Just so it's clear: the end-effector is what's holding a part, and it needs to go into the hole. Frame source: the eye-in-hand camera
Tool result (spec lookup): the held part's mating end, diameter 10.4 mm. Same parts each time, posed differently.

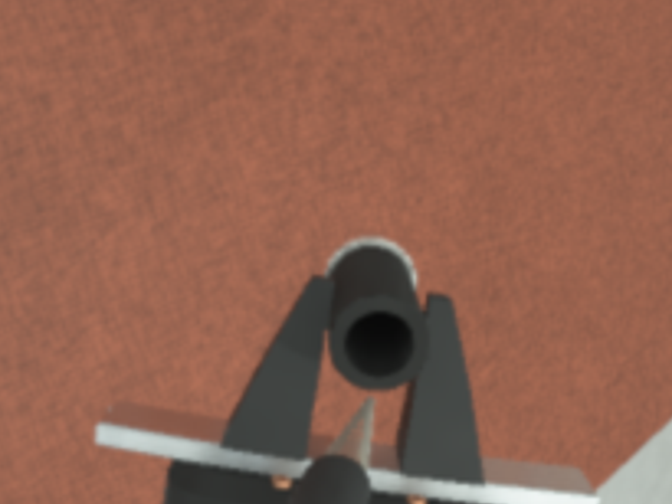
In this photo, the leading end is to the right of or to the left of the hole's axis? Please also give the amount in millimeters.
4 mm left
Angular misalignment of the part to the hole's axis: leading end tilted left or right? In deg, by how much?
8° right
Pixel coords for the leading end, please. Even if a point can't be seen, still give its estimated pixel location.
(370, 400)
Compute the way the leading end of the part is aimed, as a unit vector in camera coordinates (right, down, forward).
[0.24, -0.07, 0.97]

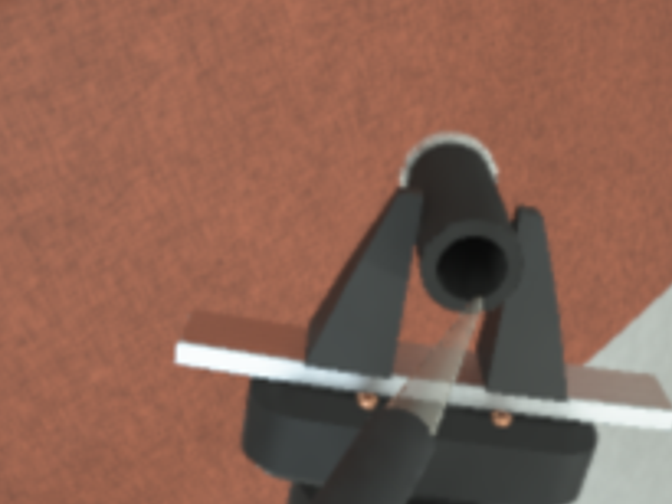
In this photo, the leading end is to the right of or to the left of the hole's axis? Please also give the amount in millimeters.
1 mm left
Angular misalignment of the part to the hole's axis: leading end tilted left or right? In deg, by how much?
20° right
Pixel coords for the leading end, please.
(477, 302)
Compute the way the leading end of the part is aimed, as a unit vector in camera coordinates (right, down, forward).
[0.45, -0.33, 0.83]

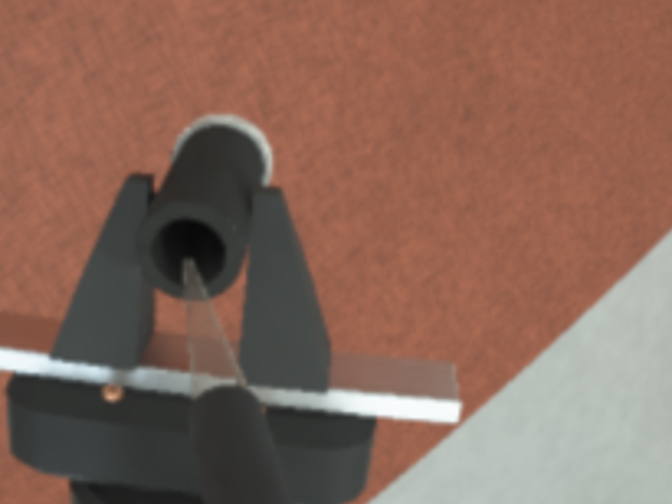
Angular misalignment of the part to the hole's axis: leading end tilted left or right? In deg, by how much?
16° left
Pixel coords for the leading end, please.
(187, 262)
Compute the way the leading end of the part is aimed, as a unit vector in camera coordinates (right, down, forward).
[-0.17, -0.41, 0.90]

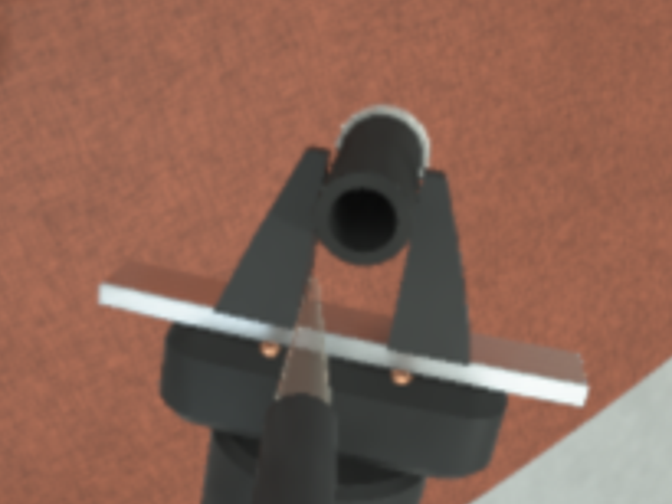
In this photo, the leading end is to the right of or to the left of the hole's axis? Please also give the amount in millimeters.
6 mm left
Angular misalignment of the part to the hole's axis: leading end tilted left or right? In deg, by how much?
7° left
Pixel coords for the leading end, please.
(313, 280)
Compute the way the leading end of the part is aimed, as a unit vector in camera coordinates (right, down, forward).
[0.10, -0.37, 0.92]

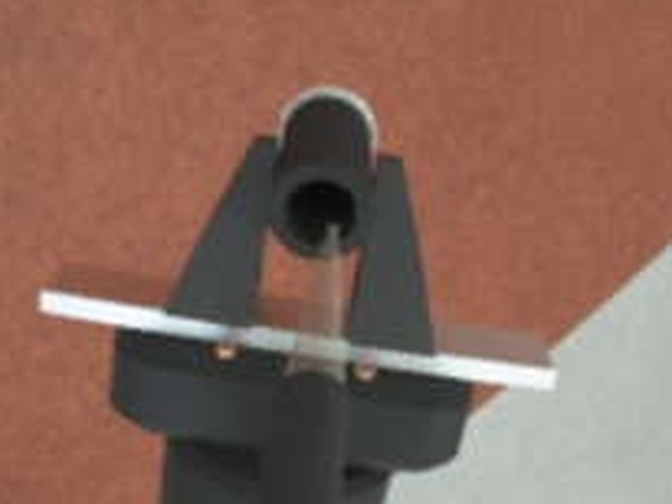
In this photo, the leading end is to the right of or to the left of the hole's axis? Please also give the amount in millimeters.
3 mm right
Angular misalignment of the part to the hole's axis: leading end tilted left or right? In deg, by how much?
2° right
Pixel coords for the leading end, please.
(332, 228)
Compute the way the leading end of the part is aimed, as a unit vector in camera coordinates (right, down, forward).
[0.14, -0.50, 0.86]

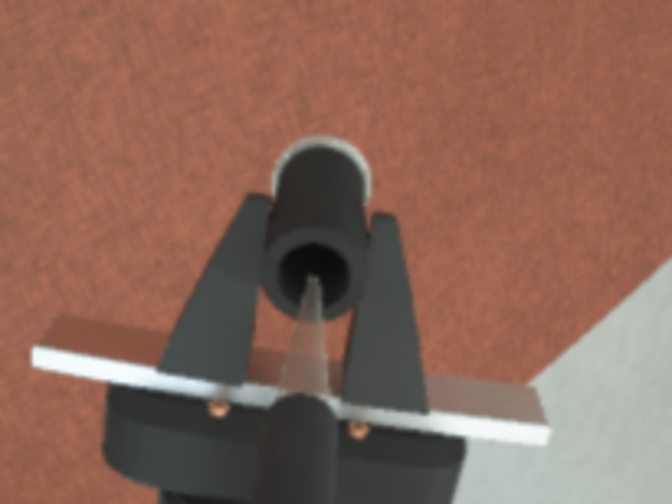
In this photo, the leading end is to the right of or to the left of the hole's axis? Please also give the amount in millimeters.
0 mm
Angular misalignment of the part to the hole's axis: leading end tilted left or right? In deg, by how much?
0°
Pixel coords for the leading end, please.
(313, 280)
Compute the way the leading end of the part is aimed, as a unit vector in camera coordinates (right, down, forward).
[0.10, -0.37, 0.92]

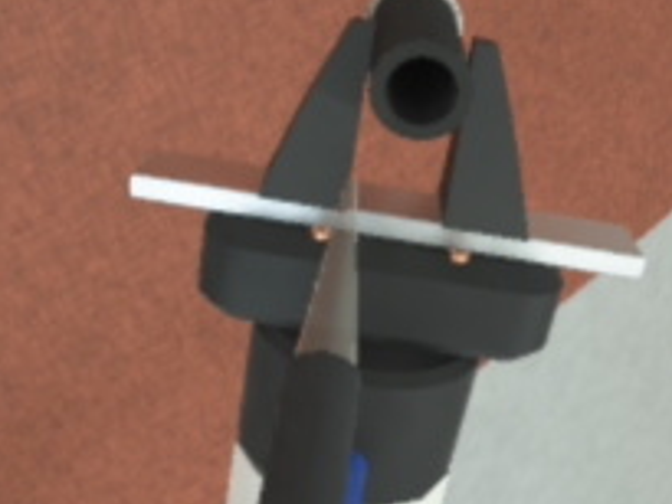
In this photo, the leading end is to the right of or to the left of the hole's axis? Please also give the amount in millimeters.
15 mm left
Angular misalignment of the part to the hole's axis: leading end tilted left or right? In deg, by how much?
3° right
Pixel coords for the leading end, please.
(351, 181)
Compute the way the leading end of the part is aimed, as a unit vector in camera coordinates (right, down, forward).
[0.17, -0.60, 0.78]

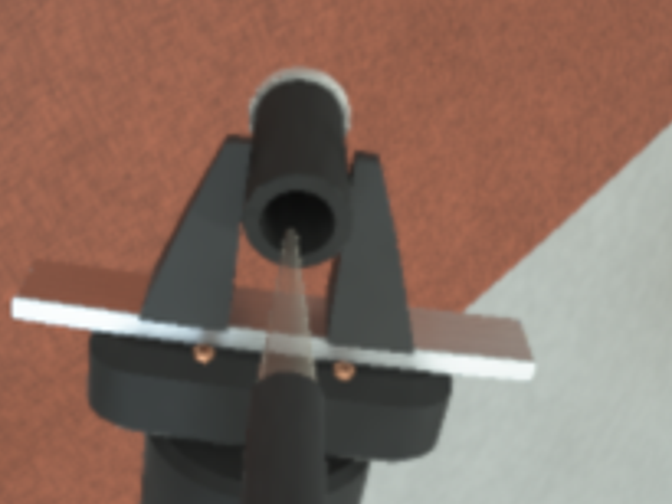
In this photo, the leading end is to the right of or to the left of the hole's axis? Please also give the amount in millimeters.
1 mm left
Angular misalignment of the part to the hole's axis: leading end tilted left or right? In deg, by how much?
0°
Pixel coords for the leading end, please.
(290, 233)
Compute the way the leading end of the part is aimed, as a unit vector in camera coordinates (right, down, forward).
[0.05, -0.48, 0.87]
